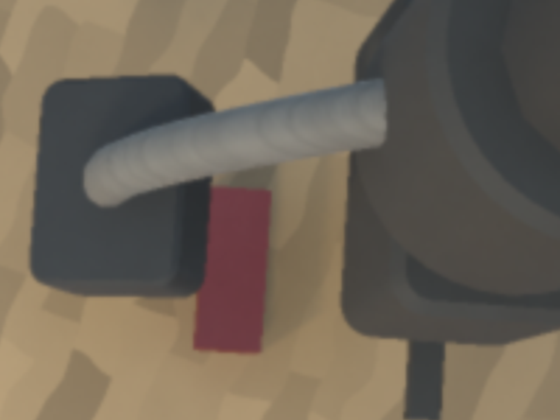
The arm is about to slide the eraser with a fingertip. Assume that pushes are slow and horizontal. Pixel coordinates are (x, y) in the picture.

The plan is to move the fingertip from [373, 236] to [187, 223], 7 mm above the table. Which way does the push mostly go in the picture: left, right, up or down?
left

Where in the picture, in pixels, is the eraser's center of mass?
[231, 270]

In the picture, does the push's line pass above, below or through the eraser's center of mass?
Above it

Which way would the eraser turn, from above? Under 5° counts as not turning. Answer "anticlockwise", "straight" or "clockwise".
anticlockwise
